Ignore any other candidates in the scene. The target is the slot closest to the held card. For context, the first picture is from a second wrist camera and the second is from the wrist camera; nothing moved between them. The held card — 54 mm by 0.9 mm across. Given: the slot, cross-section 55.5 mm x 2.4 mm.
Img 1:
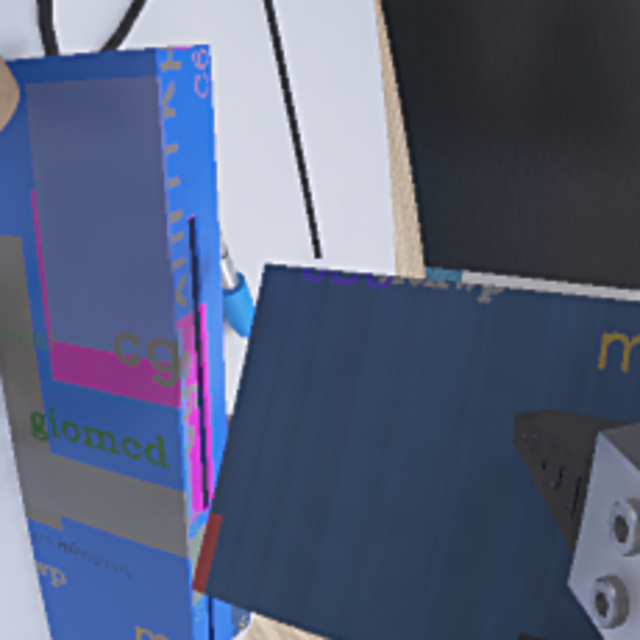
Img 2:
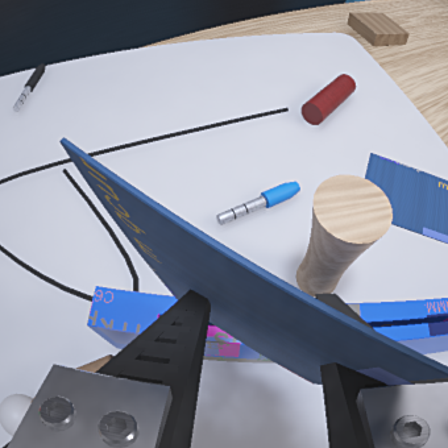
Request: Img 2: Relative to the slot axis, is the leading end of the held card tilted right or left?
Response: right

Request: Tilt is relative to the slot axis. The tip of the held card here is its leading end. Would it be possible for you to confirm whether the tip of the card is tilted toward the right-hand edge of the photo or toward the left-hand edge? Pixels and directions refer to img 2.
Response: It is tilted toward the right-hand edge.

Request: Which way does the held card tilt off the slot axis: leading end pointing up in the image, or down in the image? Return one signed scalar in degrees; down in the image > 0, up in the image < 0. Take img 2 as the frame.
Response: -6.6

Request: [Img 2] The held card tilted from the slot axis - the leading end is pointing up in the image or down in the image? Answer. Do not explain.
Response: up

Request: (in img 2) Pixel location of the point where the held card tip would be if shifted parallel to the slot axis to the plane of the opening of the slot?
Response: (242, 347)

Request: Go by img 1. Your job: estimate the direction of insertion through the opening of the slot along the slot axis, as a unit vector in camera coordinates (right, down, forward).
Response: [-0.86, -0.11, 0.50]

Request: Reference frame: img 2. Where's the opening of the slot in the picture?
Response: (234, 324)

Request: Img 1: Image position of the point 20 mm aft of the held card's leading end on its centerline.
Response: (343, 454)

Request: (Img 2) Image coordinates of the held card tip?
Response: (243, 342)

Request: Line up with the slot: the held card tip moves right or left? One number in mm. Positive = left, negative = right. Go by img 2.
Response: 3.1

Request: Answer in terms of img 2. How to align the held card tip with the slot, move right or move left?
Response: left

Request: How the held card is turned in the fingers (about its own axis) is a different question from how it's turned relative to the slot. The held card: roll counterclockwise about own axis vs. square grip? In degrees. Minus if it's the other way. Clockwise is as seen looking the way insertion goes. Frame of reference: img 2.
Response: -30.6

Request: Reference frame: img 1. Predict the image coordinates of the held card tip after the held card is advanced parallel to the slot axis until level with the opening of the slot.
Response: (176, 416)

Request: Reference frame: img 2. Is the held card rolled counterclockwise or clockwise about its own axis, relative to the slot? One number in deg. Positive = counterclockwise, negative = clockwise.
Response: -30.6

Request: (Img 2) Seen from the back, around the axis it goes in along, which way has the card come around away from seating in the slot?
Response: Clockwise

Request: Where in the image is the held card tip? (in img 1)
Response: (229, 427)

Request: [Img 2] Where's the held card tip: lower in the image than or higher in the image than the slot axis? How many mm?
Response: 9.0 mm lower

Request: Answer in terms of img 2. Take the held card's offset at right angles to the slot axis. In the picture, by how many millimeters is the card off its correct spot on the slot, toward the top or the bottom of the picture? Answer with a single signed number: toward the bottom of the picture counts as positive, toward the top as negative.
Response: +9.0 mm

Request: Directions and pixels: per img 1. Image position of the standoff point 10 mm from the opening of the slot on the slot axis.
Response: (254, 386)

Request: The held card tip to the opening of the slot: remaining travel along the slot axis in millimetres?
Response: 9.7 mm

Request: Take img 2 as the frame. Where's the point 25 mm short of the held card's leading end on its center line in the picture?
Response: (241, 332)

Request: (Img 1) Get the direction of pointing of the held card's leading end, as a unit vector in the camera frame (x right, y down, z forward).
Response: [-0.79, -0.09, 0.61]

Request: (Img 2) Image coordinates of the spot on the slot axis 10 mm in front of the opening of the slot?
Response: (234, 316)

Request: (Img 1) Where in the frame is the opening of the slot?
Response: (201, 376)

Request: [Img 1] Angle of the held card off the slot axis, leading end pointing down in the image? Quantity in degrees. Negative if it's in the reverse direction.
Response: -1.0

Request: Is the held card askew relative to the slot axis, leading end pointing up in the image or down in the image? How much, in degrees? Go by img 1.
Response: 1.0° up
